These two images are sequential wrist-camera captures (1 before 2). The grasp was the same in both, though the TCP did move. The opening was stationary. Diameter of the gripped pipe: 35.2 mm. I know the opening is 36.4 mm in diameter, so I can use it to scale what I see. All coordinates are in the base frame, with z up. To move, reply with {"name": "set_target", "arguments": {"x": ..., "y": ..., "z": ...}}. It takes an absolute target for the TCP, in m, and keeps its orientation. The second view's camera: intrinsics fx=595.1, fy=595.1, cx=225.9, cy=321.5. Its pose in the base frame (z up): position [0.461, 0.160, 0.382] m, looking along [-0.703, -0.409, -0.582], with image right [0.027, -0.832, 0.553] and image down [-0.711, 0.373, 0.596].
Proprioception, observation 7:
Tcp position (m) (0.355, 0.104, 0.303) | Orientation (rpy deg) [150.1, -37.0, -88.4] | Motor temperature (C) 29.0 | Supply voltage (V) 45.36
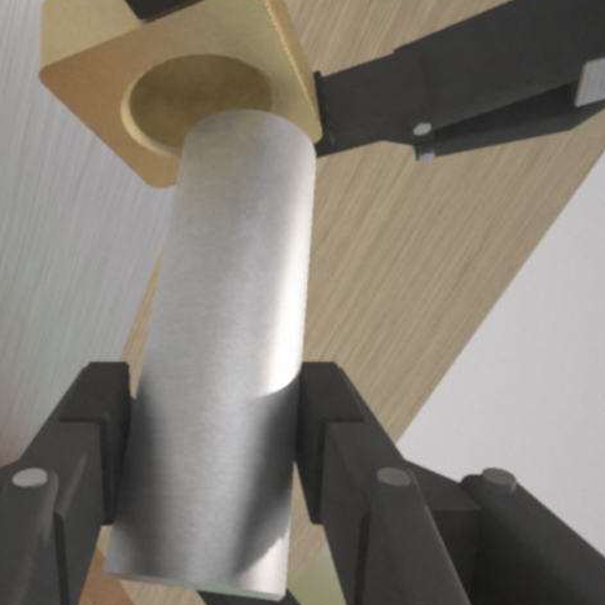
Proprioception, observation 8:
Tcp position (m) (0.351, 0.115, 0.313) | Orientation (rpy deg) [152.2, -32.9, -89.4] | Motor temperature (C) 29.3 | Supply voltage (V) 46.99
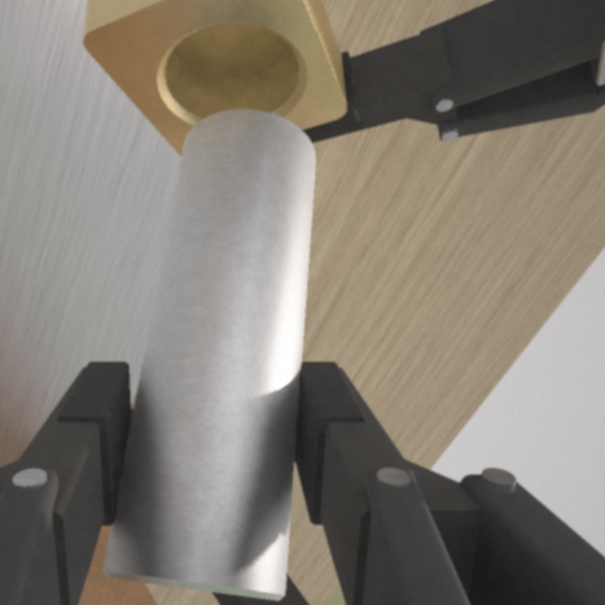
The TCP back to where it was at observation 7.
{"name": "set_target", "arguments": {"x": 0.355, "y": 0.104, "z": 0.303}}
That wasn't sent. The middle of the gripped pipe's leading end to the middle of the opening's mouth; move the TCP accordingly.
{"name": "set_target", "arguments": {"x": 0.364, "y": 0.110, "z": 0.297}}
